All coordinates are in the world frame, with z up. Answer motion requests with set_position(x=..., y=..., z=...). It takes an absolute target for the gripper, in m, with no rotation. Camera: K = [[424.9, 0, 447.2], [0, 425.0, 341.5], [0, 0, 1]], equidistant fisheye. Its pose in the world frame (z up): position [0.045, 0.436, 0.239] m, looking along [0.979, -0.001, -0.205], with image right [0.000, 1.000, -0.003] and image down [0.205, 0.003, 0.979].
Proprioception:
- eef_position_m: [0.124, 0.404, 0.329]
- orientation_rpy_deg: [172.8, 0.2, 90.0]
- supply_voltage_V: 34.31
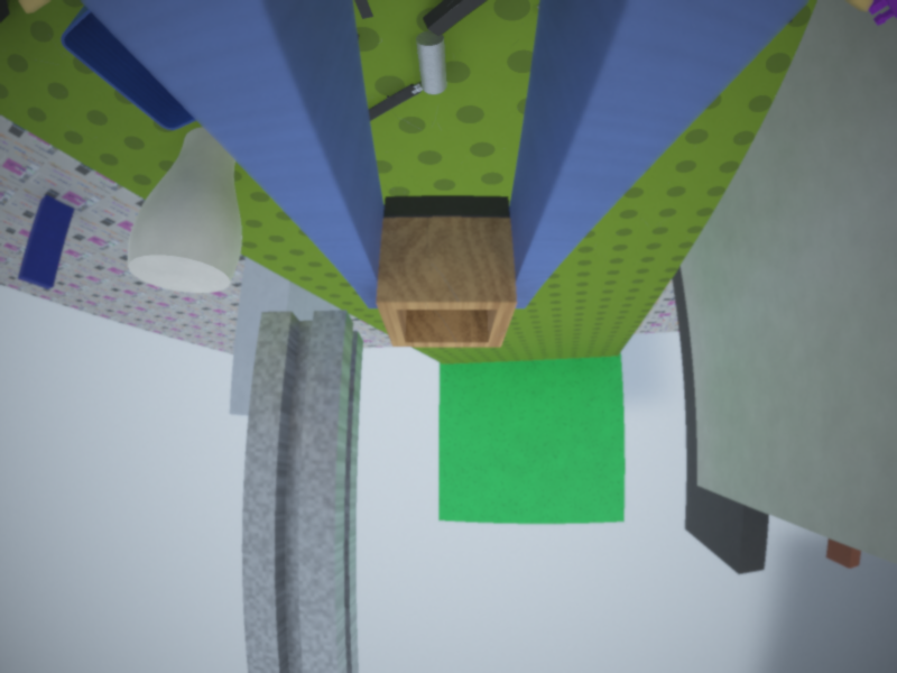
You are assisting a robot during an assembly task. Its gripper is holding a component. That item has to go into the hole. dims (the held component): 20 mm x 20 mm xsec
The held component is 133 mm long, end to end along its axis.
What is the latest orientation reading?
[172.8, 0.2, 90.0]
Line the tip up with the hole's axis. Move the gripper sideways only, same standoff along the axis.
set_position(x=0.125, y=0.435, z=0.329)
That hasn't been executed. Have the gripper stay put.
set_position(x=0.124, y=0.404, z=0.329)
